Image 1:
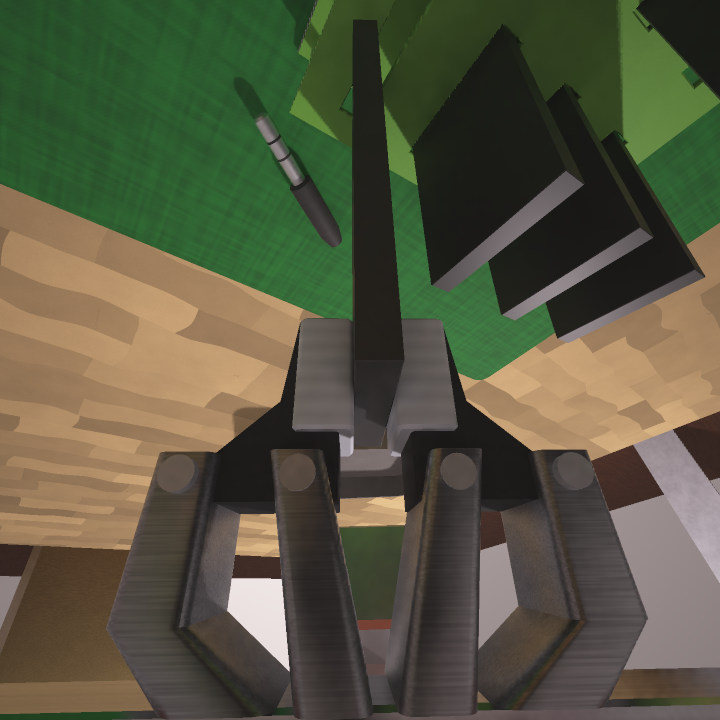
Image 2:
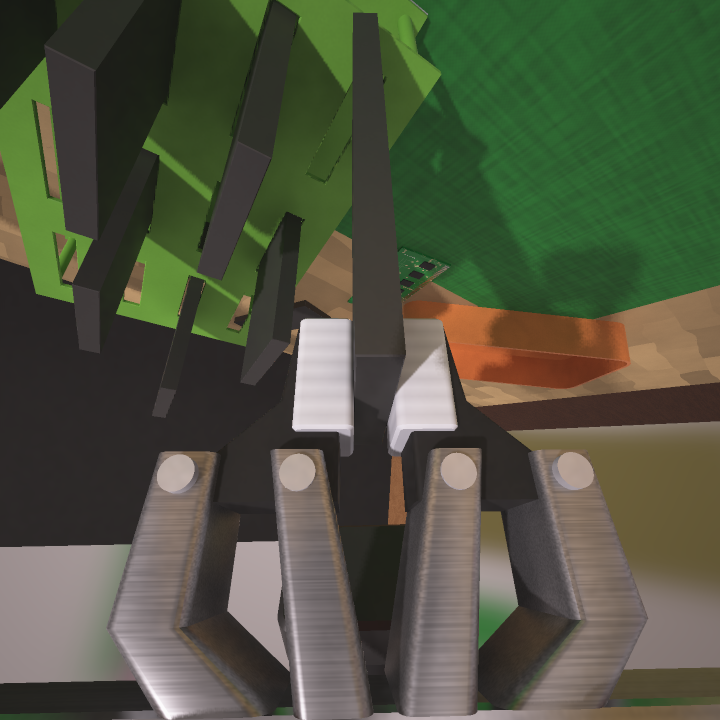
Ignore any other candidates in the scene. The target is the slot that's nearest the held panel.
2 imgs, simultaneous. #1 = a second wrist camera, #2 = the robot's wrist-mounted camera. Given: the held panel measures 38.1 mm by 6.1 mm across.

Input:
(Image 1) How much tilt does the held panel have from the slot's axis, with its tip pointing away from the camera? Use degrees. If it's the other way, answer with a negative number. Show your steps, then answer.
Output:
If it were straight, the held panel would be seen about 26° from end-on
It's seen about 26° from end-on
Its rear end leans 26 - 26 = 0°
=> 0

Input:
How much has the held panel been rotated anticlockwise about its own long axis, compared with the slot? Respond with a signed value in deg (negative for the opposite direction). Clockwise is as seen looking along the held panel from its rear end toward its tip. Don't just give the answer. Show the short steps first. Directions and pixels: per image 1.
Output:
Across its tip, its midline runs from (352, 101) to (372, 101)
Matched to the slot, that would run from (353, 95) to (371, 107)
So it's rolled about 29° anticlockwise
=> +29

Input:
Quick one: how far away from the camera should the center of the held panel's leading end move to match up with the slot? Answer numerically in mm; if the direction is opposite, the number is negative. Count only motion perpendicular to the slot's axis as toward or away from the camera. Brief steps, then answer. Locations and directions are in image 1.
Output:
Image 1: tip at (362, 101), slot at (387, 50)
Image 2: tip at (362, 96), slot at (341, 131)
Let g be the gap along the axis, d the offset away from image 1's camera, and s the offset to the right in image 1
s ≈ -7.9 mm
In image 1 it looks 10.4 mm out along the axis: 0.37 g + 0.93 d + 0.08 s = 10.4
In image 2 it looks -9.0 mm out along the axis: 0.49 g - 0.86 d + 0.15 s = -9.0
Solving: g = 2.9 mm, d = 10.7 mm
=> -10.7

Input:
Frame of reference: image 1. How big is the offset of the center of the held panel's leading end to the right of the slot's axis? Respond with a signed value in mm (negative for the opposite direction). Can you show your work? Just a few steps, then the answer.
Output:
Tip at (362, 101), slot at (387, 50)
Gap along the axis ≈ 2.7 mm
Pushed straight in, it lands at (362, 96)
Its miss has a component of 27.7 px to the left
Scale that way ≈ 3.52 px/mm
Offset = 27.7 / 3.52 = 7.9 mm
=> -7.9
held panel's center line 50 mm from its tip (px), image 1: (366, 218)
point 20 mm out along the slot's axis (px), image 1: (391, 88)
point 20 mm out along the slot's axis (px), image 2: (340, 170)
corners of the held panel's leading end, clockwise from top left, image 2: (352, 12), (377, 12), (370, 158), (352, 158)
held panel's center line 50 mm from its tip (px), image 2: (366, 213)
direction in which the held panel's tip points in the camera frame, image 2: [-0.01, -0.87, 0.49]
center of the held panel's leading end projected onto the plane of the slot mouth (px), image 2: (362, 91)

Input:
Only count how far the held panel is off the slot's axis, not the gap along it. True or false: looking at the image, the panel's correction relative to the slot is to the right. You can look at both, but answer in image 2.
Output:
False

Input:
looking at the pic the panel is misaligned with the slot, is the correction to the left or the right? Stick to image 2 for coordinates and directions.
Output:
to the left
